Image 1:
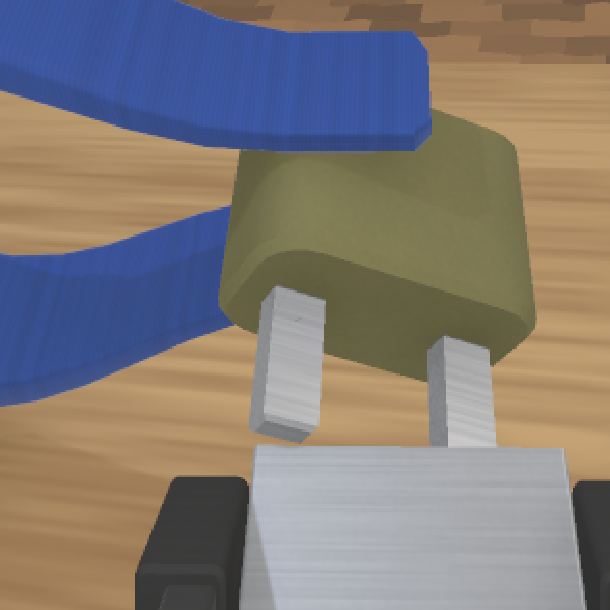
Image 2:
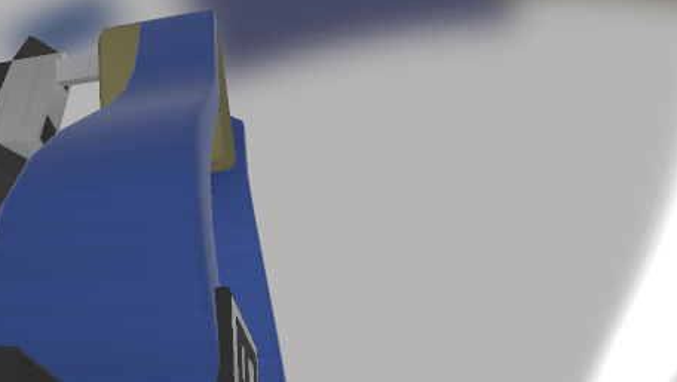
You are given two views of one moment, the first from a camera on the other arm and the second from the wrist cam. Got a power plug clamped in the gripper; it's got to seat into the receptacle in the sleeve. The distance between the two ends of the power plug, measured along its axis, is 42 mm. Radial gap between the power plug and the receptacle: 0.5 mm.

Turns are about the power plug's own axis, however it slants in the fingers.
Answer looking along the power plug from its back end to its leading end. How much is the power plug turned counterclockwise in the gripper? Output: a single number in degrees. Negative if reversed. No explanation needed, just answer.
29
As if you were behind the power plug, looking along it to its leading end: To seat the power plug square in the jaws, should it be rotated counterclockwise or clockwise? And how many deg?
Clockwise, 29°
